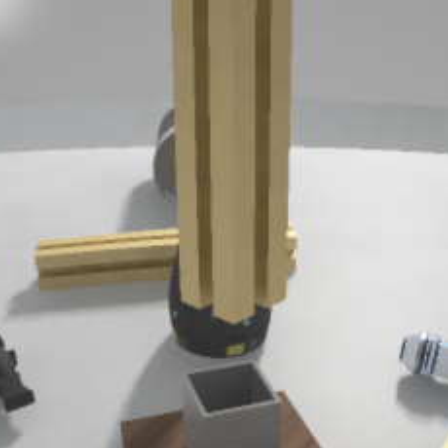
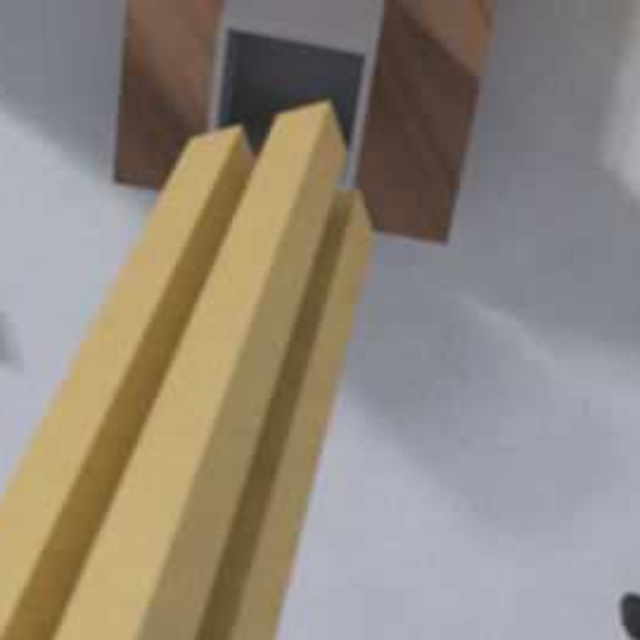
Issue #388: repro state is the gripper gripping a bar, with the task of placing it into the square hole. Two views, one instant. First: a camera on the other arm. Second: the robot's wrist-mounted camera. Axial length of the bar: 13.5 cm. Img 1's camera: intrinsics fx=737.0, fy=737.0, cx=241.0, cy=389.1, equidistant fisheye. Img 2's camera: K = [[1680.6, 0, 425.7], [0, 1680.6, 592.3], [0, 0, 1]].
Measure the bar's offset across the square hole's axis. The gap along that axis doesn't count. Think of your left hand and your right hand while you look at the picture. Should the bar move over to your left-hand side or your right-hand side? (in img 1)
It should move over to the left-hand side.

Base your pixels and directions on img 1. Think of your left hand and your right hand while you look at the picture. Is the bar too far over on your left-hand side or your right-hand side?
It's too far over on the right-hand side.

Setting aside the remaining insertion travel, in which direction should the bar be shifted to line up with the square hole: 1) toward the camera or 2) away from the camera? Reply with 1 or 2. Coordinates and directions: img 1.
2

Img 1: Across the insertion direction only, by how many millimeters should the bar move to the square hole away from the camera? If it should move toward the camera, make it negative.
+2.3 mm

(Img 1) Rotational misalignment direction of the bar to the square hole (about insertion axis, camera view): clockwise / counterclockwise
counterclockwise

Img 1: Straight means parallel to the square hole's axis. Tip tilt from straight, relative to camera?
2.5° toward the camera.
